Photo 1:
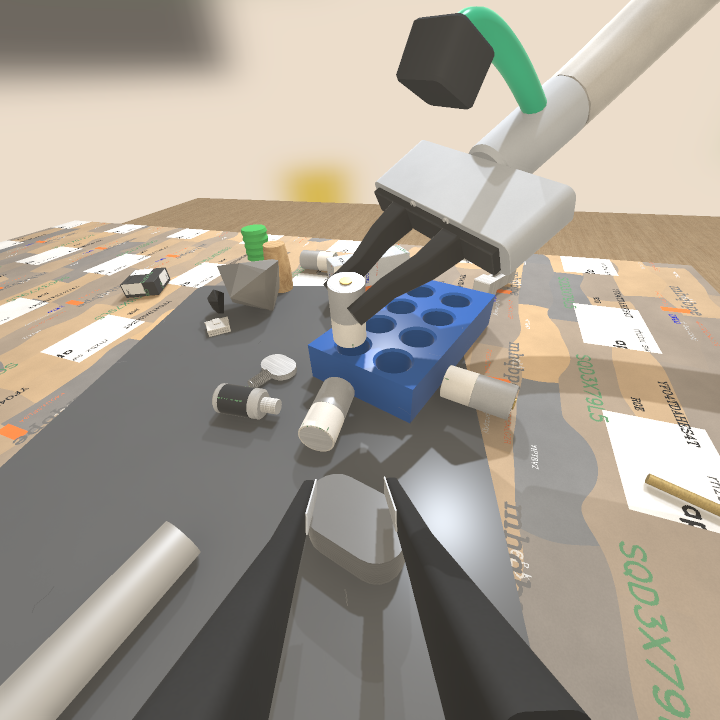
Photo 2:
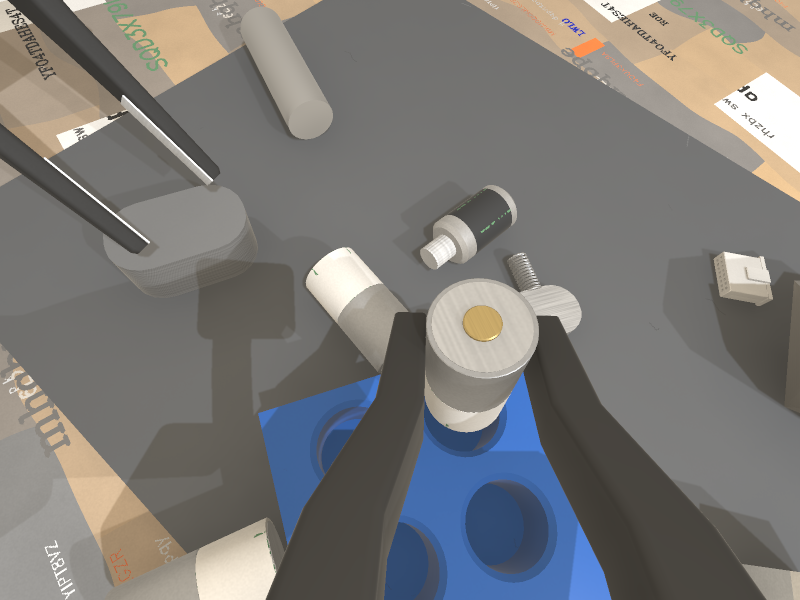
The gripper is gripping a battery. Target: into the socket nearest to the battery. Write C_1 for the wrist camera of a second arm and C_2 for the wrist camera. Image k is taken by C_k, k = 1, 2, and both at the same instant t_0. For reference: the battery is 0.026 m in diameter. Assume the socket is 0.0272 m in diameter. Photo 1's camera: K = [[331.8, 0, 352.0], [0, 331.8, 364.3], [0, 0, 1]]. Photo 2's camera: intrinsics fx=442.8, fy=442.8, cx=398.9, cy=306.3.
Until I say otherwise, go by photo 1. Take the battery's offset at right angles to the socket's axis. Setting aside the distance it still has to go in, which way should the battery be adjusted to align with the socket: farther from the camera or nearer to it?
Farther
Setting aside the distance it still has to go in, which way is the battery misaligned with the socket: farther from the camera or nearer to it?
Nearer
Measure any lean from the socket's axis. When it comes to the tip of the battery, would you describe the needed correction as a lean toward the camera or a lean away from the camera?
Toward
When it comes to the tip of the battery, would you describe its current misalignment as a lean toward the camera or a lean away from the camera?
Away
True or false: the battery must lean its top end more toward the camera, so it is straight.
False
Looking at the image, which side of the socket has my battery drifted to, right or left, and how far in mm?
Left, 2 mm
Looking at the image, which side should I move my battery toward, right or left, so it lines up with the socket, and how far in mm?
Right, 2 mm
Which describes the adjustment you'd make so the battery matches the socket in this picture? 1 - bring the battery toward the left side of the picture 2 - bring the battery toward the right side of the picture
2
